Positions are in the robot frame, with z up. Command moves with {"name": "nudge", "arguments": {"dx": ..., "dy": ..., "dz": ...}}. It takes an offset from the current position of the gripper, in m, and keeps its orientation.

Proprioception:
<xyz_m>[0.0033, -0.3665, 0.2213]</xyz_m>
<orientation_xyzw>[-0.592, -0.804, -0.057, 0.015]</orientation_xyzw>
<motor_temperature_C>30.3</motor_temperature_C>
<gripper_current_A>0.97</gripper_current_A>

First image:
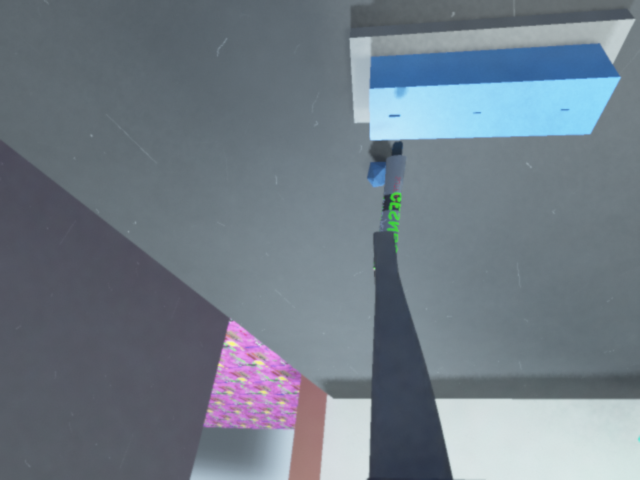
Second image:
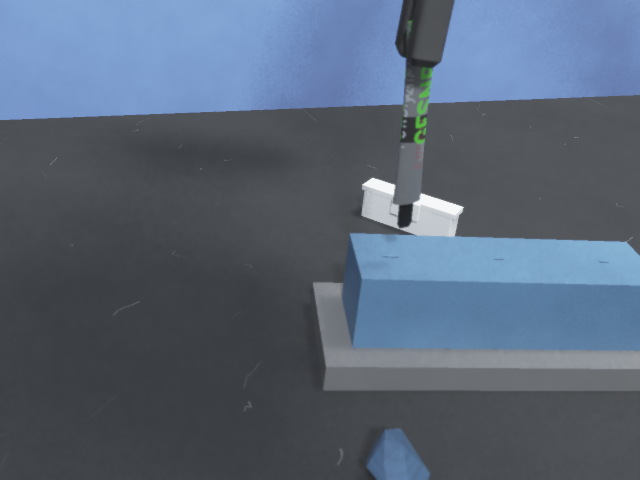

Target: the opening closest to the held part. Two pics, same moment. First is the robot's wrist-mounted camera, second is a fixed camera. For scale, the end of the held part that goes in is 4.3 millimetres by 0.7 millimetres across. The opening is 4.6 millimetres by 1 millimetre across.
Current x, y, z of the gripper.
[0.0033, -0.3665, 0.2213]
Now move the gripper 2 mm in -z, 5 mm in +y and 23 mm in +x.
{"name": "nudge", "arguments": {"dx": 0.0230, "dy": 0.0050, "dz": -0.0020}}
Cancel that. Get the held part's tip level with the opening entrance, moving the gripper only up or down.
{"name": "nudge", "arguments": {"dx": 0.0000, "dy": 0.0000, "dz": -0.0117}}
